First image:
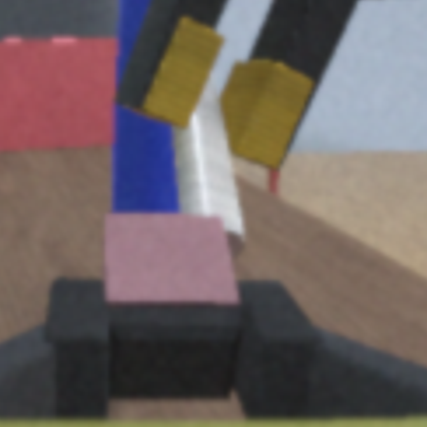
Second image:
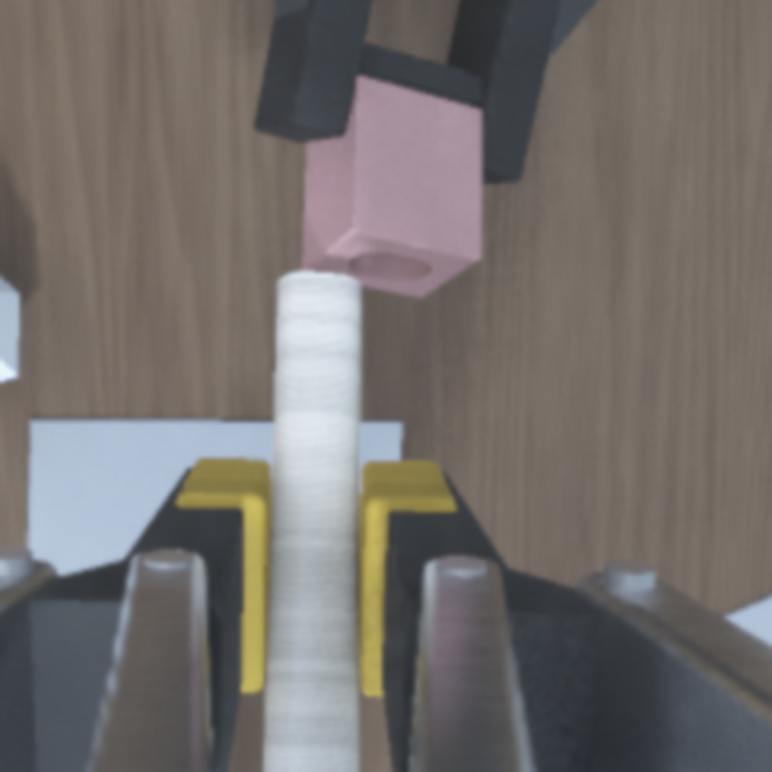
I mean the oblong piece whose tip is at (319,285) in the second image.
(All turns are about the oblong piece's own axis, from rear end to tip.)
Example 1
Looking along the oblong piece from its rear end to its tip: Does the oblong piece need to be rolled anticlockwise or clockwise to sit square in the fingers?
anticlockwise
